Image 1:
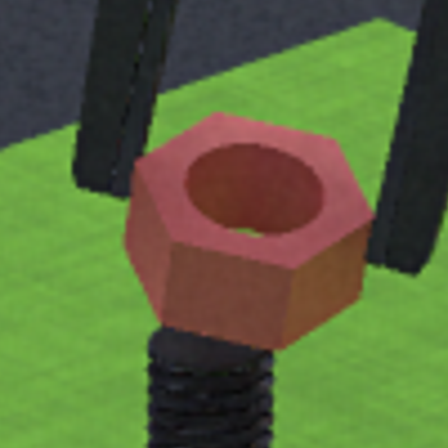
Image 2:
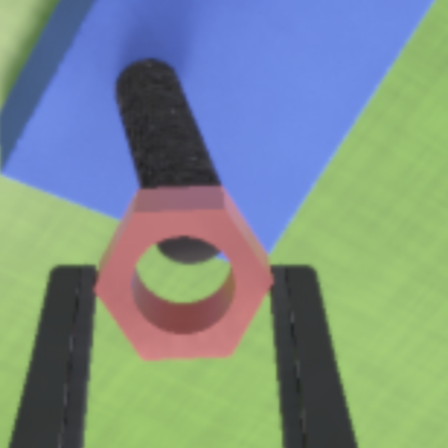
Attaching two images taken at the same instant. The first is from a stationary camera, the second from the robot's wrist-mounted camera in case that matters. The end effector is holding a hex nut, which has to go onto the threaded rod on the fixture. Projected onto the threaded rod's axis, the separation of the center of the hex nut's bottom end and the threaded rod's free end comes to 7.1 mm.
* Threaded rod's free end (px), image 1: x=211, y=339
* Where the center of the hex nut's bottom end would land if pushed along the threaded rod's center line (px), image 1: x=239, y=346
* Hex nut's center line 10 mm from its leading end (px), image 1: x=254, y=190
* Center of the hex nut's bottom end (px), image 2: x=183, y=256
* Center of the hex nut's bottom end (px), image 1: x=240, y=275

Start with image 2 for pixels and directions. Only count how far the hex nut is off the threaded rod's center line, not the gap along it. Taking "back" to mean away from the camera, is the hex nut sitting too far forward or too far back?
too far forward

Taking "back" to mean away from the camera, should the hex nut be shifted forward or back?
back
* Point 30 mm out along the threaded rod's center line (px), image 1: x=214, y=33

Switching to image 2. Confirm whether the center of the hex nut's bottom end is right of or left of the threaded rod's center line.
Left

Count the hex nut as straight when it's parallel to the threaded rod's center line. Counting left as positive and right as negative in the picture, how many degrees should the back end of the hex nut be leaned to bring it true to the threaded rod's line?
-5.6°

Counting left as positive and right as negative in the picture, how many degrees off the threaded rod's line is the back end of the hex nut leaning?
5.6°
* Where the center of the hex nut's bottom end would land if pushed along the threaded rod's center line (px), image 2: x=174, y=227
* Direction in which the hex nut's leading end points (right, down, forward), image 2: [0.00, -0.18, 0.98]

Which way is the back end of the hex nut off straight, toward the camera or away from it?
Toward the camera, by 16.8°.
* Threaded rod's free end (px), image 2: x=194, y=231
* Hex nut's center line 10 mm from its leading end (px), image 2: x=183, y=285

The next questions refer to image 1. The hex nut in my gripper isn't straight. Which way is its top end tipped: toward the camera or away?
Toward the camera.

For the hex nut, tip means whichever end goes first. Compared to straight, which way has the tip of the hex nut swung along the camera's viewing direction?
Away from the camera
